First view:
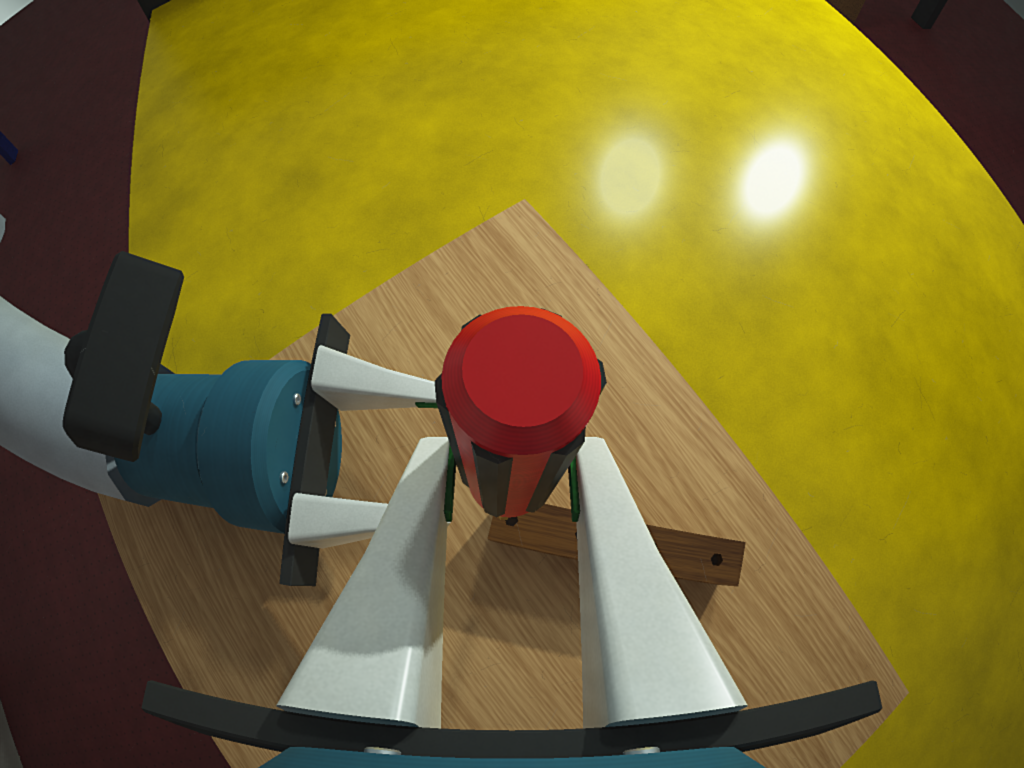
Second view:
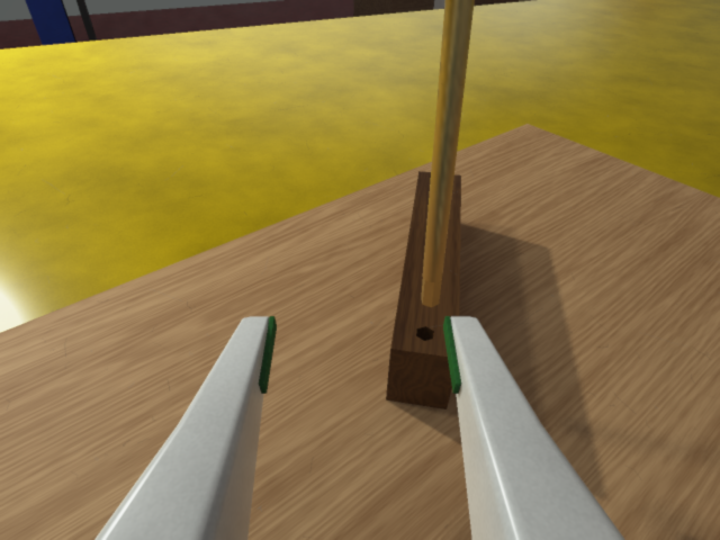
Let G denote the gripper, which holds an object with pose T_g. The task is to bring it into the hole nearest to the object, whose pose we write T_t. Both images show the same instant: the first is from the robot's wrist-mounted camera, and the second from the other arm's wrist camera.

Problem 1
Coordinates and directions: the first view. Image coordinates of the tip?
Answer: (503, 514)

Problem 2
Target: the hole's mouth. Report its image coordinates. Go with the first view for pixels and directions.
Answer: (511, 519)

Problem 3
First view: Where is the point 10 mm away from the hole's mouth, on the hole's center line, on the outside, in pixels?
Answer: (510, 517)

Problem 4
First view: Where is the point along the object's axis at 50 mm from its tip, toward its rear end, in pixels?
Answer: (506, 496)

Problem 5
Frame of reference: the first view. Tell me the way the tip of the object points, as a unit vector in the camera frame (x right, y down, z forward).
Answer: [-0.03, 0.35, 0.94]

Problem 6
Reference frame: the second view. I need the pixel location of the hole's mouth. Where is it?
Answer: (425, 333)

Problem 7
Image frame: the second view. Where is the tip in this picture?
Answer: (429, 302)

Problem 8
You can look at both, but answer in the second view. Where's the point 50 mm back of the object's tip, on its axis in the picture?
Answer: (445, 145)

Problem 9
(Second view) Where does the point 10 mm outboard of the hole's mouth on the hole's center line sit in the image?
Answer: (428, 312)

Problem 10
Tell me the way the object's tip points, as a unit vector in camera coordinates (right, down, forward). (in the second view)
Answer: [0.02, 0.79, 0.61]

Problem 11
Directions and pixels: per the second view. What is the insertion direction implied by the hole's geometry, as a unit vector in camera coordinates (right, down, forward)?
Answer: [-0.02, 0.77, 0.64]

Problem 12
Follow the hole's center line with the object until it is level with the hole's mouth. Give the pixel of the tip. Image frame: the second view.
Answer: (423, 340)

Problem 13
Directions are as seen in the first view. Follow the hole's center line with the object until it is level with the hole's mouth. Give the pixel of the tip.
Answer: (504, 517)

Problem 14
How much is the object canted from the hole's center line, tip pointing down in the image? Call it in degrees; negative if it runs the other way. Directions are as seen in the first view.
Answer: 2

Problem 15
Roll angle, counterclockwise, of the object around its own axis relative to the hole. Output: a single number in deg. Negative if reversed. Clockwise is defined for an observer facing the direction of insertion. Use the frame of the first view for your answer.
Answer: 13

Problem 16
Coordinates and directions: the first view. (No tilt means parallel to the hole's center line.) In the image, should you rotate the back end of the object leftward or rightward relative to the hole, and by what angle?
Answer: Leftward, 3°

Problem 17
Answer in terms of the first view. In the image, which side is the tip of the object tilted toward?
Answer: Left

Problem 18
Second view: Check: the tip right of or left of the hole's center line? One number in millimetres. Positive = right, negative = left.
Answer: -0.1
